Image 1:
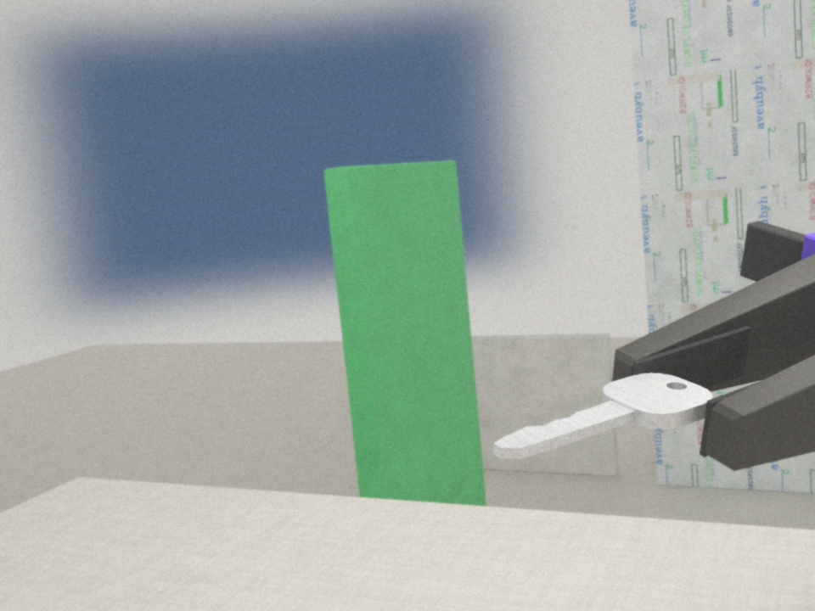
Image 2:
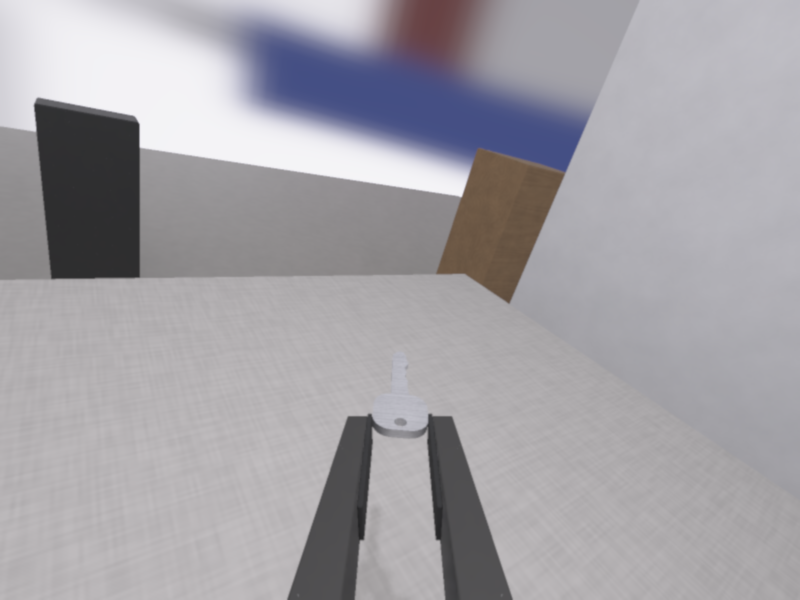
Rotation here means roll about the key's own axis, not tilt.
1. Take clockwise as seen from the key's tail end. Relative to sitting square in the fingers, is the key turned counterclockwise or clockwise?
clockwise
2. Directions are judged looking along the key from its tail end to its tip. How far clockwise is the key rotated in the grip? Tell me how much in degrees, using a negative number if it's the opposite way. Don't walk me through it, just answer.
6
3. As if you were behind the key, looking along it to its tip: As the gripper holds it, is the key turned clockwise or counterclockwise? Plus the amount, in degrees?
clockwise, 6 degrees
